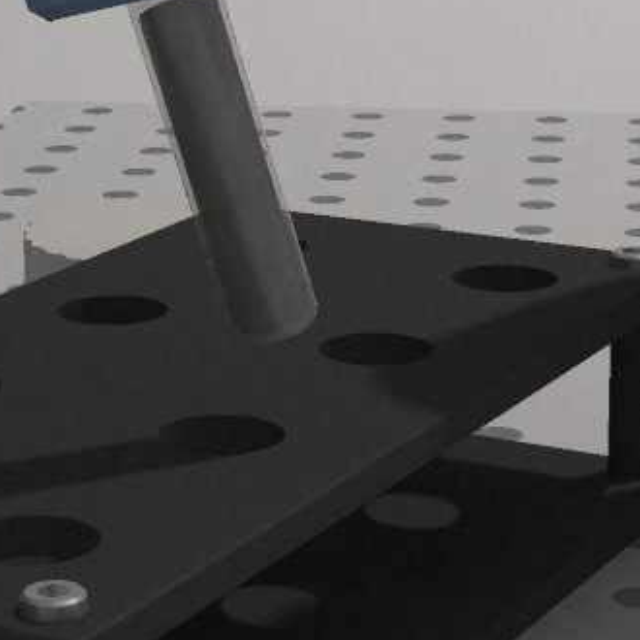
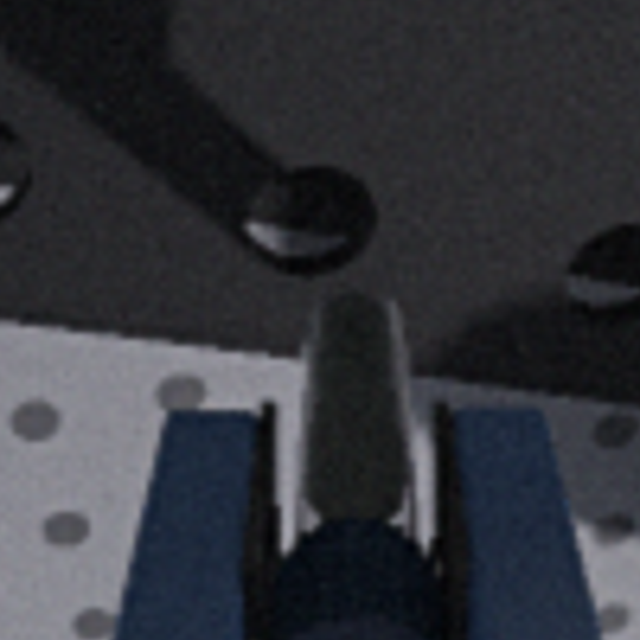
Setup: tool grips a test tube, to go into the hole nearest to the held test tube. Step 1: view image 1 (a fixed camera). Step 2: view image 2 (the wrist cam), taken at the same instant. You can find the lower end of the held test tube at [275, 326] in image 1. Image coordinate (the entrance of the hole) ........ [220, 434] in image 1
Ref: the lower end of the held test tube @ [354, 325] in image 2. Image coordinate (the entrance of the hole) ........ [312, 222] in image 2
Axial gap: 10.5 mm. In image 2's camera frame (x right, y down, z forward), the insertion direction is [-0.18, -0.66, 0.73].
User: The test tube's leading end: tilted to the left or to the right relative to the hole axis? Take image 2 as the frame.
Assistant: Right

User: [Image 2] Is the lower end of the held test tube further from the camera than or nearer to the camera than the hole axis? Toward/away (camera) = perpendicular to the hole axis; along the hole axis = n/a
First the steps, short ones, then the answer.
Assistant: Image 2: leading end at [354, 325], hole at [312, 222]
Image 1: leading end at [275, 326], hole at [220, 434]
Let g be the gap along the axis, d the offset away from image 2's camera, and s the offset to the right in image 2
s ≈ 1.3 mm
In image 2 it looks 10.2 mm out along the axis: 0.54 g + 0.84 d - 0.01 s = 10.2
In image 1 it looks 10.3 mm out along the axis: 0.95 g - 0.01 d + 0.31 s = 10.3
Solving: g = 10.5 mm, d = 5.4 mm
Final answer: Further

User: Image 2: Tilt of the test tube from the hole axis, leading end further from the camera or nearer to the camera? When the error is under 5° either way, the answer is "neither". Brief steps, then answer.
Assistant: If it were straight, the test tube would be seen about 36° from end-on
It's seen about 21° from end-on
Its rear end leans 36 - 21 = 15° nearer to the camera, so its leading end points further from the camera
Final answer: Further

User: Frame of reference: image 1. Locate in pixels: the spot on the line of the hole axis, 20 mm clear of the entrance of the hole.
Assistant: [218, 233]

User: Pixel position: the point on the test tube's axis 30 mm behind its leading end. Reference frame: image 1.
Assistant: [186, 37]

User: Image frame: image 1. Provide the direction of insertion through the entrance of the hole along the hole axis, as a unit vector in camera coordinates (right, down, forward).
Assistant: [0.01, 0.97, 0.23]

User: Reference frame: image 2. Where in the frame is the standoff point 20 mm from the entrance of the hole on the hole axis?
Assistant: [344, 344]

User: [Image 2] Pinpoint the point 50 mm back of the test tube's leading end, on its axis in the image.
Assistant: [357, 610]

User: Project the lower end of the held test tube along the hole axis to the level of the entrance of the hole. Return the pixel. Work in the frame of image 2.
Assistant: [337, 263]

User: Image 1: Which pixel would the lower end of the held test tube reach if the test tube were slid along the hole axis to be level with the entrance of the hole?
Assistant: [276, 430]

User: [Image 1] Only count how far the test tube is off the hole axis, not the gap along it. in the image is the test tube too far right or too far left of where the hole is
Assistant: too far right

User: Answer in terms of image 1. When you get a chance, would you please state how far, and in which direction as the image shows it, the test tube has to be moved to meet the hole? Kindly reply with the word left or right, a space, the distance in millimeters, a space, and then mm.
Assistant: left 5.4 mm
